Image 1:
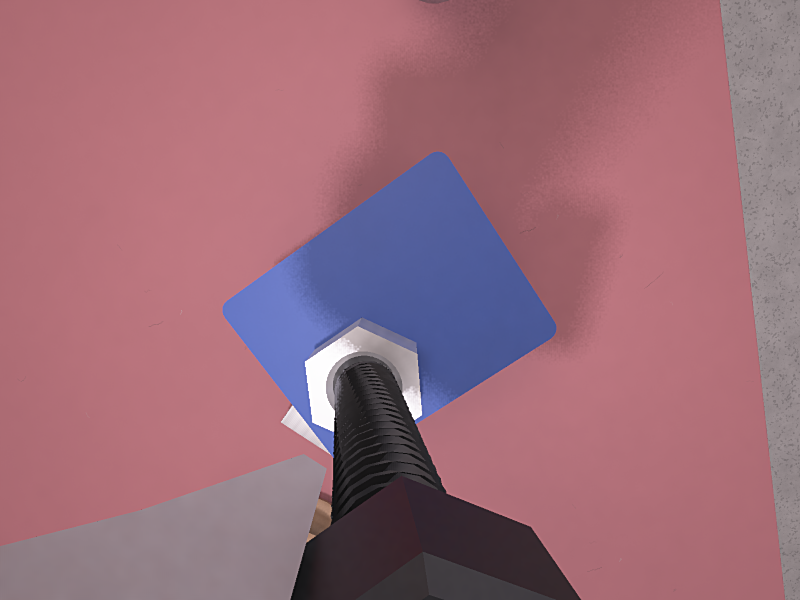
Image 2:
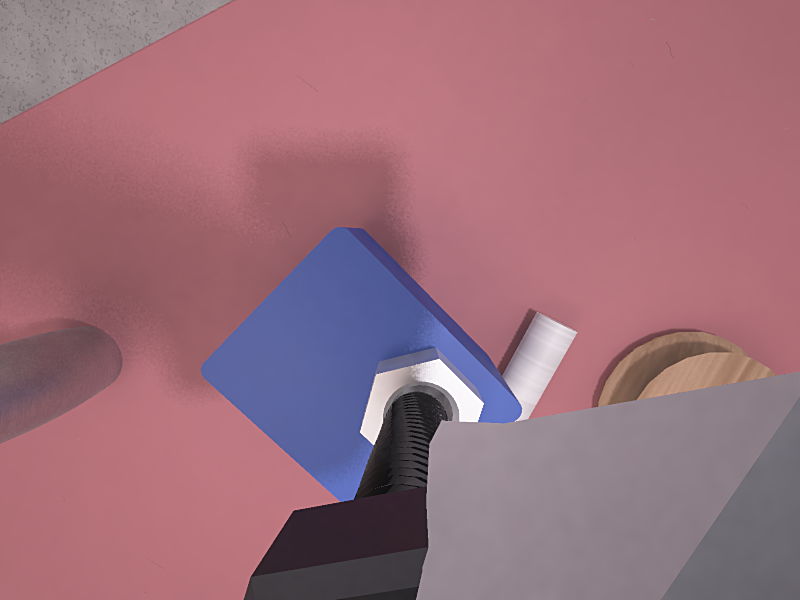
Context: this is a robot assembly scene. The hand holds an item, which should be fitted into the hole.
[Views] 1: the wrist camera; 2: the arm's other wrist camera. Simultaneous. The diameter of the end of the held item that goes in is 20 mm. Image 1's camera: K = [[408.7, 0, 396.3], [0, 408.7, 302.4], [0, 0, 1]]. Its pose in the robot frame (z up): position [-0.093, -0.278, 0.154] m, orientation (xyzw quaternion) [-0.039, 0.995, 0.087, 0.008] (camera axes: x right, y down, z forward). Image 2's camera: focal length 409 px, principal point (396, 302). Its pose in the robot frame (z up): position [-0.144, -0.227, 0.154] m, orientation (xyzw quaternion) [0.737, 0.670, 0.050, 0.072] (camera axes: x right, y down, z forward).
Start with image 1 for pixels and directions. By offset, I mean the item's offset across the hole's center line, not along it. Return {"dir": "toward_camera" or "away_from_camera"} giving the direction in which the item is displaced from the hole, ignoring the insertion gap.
{"dir": "toward_camera"}
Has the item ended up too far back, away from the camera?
No
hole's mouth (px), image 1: (364, 388)
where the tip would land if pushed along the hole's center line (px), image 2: (416, 415)
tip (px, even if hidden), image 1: (366, 390)
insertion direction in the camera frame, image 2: [0.02, -0.17, 0.98]
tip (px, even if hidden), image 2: (417, 421)
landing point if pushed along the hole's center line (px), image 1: (367, 384)
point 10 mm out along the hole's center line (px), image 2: (422, 432)
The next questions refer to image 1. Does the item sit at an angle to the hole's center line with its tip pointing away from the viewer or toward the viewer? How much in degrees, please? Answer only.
away, 5°
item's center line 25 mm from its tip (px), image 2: (413, 451)
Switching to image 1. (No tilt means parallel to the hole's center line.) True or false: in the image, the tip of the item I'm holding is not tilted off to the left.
False
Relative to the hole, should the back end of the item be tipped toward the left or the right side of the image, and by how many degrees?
Toward the left side, 8 degrees
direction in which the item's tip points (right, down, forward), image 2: [0.09, -0.02, 1.00]
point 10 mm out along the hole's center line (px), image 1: (360, 401)
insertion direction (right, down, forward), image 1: [0.02, -0.17, 0.98]
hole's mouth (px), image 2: (421, 418)
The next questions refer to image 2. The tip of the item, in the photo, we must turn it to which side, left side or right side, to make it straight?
left
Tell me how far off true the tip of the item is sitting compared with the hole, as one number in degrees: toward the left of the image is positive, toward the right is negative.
-3°
